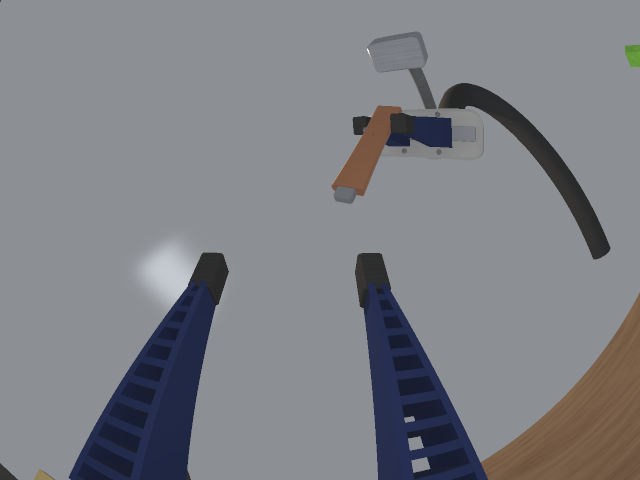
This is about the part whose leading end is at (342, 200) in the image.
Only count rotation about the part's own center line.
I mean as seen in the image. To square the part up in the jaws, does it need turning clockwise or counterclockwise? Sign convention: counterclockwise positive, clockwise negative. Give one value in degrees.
9

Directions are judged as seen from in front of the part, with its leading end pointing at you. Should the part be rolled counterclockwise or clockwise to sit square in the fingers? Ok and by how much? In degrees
9° counterclockwise

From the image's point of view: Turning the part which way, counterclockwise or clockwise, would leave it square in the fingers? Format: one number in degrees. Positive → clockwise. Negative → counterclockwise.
-9
